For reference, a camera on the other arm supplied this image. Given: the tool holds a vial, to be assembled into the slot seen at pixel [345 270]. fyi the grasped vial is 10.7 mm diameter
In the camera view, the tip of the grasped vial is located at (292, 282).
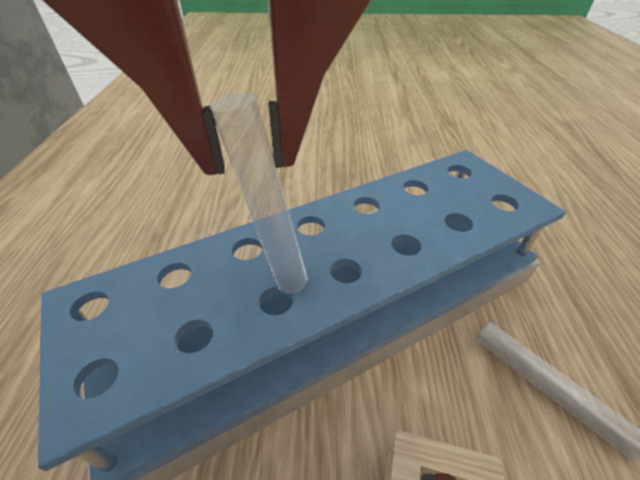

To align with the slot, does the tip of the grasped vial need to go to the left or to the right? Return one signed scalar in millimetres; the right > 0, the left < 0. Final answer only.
19.1
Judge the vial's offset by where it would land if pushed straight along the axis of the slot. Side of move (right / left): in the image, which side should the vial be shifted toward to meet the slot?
Right
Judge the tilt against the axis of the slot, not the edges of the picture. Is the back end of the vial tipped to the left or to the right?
left
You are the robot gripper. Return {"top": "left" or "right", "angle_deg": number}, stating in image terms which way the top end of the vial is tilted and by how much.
{"top": "left", "angle_deg": 9}
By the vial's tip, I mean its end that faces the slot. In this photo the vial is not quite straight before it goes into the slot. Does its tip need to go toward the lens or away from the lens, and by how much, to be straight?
Away from the lens, 2°
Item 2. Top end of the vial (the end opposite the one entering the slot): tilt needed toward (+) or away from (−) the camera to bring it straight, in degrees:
2°
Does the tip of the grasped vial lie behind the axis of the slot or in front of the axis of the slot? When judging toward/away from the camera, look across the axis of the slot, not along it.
in front
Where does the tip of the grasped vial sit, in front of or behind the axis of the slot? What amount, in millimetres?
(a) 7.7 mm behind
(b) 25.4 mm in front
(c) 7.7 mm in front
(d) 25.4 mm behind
c
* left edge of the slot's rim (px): (329, 270)
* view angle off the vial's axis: 42°
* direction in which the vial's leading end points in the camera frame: [0.16, 0.72, 0.67]
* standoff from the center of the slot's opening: 2.5 mm
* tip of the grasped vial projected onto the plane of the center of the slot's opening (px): (293, 286)
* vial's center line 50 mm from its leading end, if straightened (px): (282, 157)
